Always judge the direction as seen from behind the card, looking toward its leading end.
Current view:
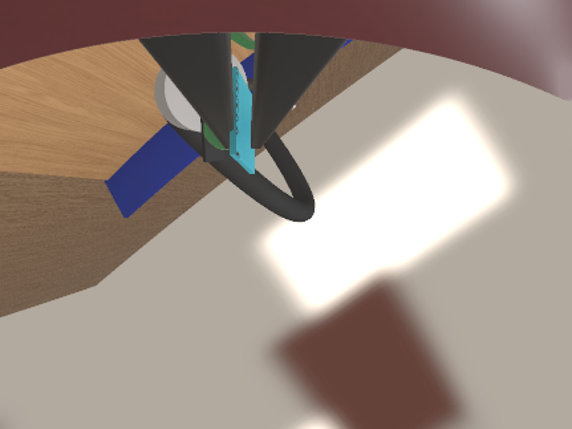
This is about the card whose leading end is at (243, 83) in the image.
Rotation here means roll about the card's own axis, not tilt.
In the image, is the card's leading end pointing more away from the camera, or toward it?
Away
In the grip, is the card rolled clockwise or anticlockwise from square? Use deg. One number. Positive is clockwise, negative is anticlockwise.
-15.9
